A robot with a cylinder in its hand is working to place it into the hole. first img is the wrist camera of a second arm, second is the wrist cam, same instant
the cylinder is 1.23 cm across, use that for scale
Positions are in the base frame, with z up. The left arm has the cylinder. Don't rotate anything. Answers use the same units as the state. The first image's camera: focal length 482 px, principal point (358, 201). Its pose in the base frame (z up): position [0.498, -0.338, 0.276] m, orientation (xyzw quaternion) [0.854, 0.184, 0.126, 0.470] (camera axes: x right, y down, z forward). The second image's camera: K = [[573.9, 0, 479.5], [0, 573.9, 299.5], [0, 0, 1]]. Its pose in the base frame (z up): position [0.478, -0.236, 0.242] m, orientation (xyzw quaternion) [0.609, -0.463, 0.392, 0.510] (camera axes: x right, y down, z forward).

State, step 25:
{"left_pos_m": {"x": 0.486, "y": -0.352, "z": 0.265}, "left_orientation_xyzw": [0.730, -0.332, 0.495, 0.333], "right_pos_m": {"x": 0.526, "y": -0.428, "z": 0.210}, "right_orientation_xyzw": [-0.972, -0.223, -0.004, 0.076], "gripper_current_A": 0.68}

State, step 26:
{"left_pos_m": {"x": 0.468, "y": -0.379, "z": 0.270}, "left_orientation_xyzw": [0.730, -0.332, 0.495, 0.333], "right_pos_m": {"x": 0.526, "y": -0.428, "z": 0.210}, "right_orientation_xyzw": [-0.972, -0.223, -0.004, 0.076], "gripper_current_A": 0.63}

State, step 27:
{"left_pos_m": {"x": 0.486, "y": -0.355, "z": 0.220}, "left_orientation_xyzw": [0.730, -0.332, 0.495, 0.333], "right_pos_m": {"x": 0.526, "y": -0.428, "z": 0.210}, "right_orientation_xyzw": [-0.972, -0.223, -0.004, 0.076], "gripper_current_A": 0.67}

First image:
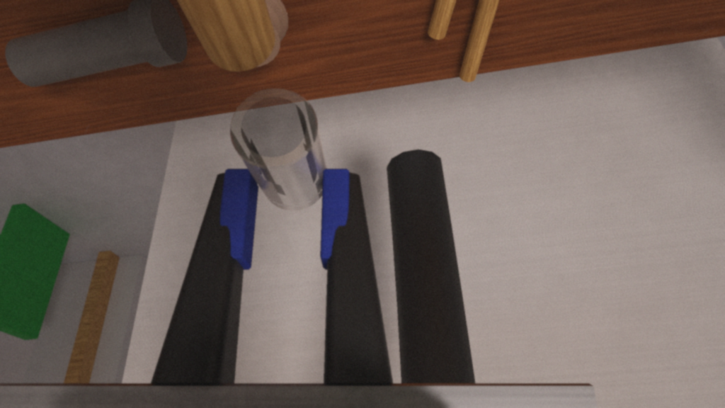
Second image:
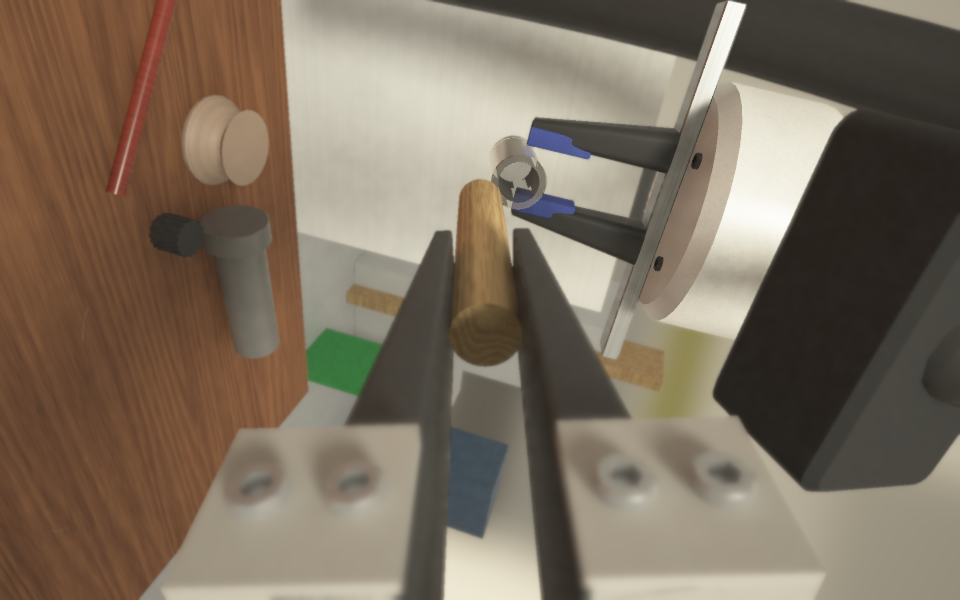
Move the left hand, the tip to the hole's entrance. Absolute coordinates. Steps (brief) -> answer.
Now at {"x": 0.486, "y": -0.355, "z": 0.220}
Move by {"x": 0.010, "y": -0.011, "z": 0.008}
x: 0.486 + 0.010 = 0.496
y: -0.355 - 0.011 = -0.366
z: 0.220 + 0.008 = 0.228
Answer: {"x": 0.496, "y": -0.366, "z": 0.228}
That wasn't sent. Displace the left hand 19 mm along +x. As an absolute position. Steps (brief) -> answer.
Now at {"x": 0.486, "y": -0.355, "z": 0.220}
Move by {"x": 0.019, "y": 0.000, "z": 0.000}
x: 0.486 + 0.019 = 0.505
y: -0.355 + 0.000 = -0.355
z: 0.220 + 0.000 = 0.220
Answer: {"x": 0.505, "y": -0.355, "z": 0.220}
